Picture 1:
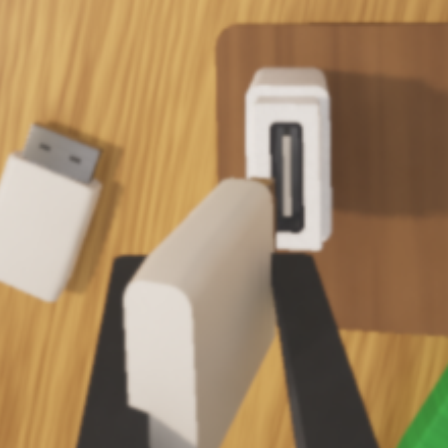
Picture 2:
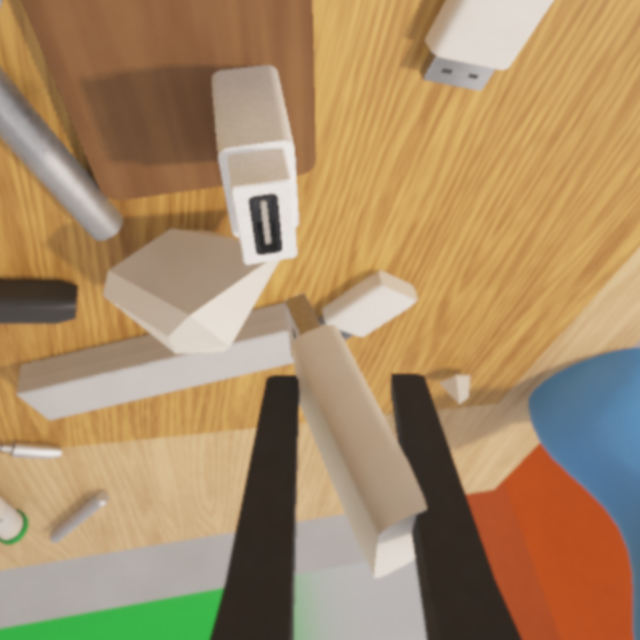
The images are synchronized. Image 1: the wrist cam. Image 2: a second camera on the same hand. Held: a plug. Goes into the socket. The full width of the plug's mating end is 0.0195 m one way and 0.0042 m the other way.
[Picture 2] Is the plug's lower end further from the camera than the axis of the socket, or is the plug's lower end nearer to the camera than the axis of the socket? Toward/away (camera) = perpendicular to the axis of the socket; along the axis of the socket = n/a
nearer

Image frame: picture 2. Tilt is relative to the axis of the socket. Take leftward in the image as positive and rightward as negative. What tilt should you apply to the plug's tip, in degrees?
-13°

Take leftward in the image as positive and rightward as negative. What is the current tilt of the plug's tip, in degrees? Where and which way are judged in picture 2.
13°

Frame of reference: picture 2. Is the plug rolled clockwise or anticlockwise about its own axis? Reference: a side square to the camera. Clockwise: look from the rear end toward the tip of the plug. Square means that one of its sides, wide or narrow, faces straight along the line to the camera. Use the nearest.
clockwise

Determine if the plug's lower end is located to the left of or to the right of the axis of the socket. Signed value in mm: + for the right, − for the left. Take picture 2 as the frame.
+3.1

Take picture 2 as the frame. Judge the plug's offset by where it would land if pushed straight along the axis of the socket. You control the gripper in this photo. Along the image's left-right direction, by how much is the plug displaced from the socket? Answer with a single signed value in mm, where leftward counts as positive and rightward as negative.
-3.1 mm

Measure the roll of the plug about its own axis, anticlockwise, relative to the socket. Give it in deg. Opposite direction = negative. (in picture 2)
0

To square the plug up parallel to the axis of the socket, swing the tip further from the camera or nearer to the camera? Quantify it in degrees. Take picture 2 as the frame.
nearer, 4°
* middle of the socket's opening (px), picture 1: [287, 177]
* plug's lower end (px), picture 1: [264, 235]
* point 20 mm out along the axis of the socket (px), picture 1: [284, 209]
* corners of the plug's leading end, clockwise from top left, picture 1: [250, 175], [275, 177], [278, 296], [253, 292]
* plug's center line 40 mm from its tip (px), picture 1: [165, 379]
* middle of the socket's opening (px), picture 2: [266, 225]
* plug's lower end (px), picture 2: [297, 325]
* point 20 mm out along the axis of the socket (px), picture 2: [277, 301]
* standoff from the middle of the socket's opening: 27.2 mm
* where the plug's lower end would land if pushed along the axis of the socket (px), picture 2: [278, 218]
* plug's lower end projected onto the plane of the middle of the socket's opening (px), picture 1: [271, 187]
